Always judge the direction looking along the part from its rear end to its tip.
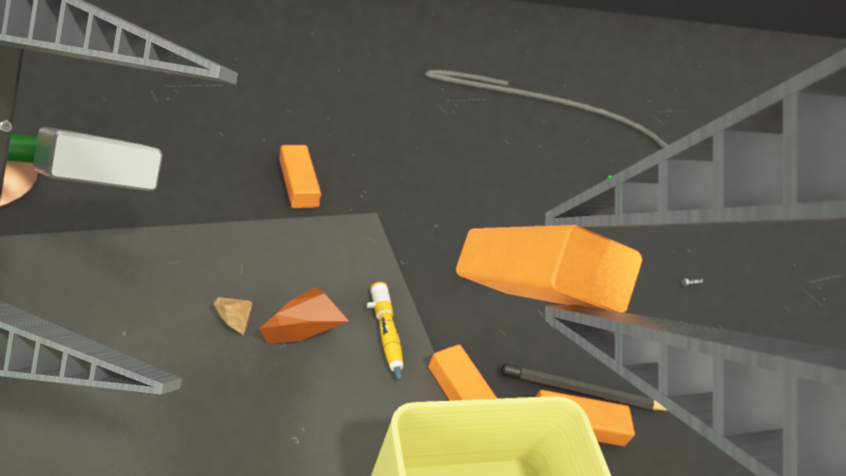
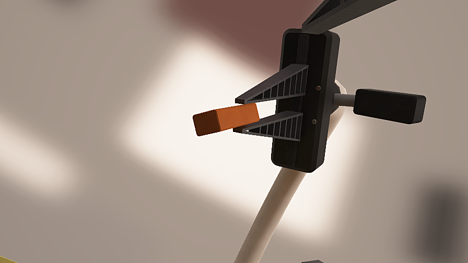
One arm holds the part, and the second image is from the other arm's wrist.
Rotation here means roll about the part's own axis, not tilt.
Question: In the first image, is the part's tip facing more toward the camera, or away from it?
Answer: away

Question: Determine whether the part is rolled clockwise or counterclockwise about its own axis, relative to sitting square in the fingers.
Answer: clockwise

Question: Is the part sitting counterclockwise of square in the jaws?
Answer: no
